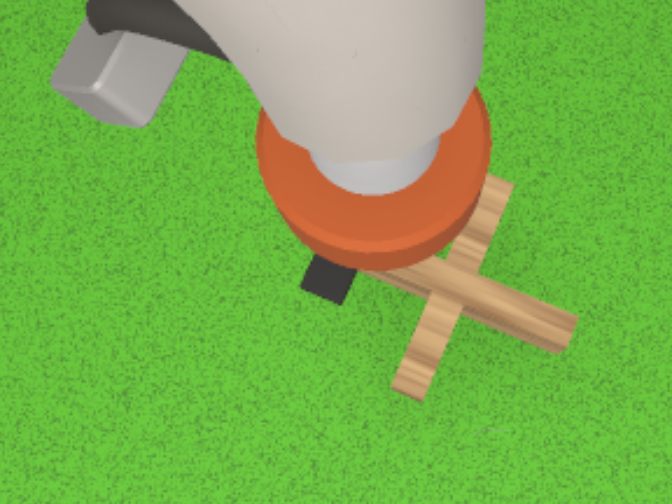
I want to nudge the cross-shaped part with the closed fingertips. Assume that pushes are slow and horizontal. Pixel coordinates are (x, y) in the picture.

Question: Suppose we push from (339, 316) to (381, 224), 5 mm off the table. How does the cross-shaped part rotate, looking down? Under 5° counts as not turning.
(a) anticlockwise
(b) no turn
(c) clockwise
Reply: c
